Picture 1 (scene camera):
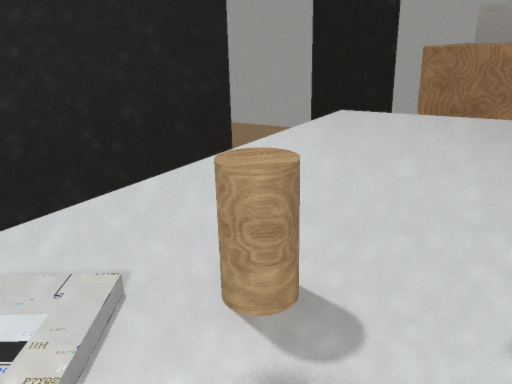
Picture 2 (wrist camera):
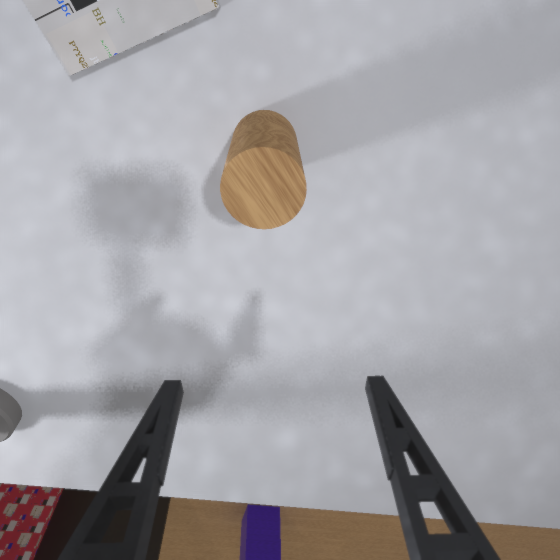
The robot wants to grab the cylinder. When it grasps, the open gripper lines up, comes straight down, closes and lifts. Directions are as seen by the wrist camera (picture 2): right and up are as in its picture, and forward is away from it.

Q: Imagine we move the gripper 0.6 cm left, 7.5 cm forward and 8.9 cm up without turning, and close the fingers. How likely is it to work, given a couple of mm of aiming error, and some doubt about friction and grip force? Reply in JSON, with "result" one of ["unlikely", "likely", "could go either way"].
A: {"result": "likely"}
